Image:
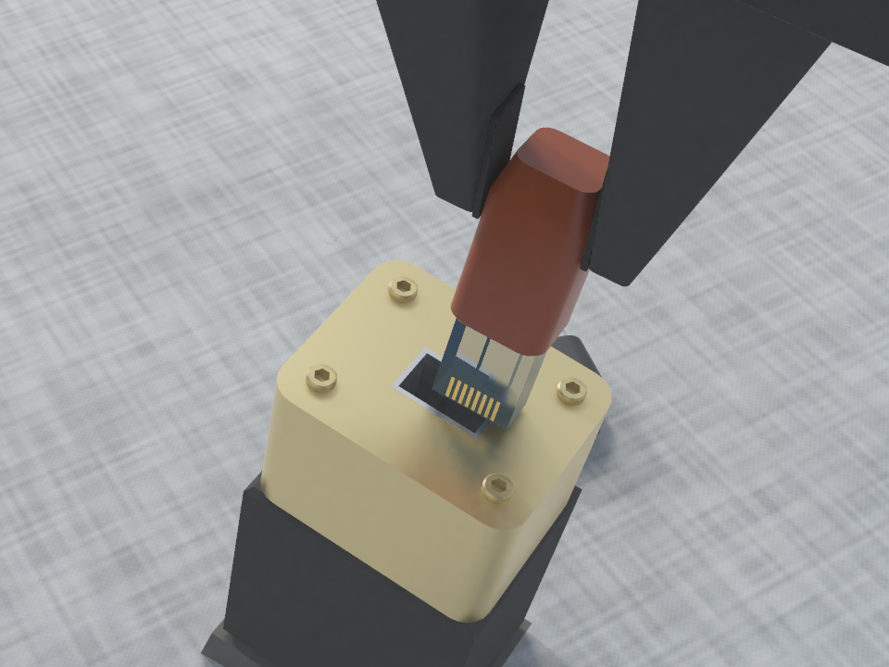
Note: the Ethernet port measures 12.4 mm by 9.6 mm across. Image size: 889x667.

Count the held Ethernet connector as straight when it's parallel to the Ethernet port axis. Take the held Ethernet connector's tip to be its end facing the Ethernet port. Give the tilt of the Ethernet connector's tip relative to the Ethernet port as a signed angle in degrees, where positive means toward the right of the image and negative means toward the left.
-2°
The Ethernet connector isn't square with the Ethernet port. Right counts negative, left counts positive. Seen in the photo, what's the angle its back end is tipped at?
-2°
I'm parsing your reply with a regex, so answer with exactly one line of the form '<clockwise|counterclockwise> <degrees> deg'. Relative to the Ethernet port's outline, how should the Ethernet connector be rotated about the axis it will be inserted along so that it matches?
clockwise 3 deg
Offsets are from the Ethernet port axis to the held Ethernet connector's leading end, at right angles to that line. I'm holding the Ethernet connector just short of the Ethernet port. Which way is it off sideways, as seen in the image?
Right.
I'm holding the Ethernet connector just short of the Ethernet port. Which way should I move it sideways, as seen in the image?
Left.
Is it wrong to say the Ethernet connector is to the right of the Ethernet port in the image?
No
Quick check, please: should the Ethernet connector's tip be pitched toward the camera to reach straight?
No
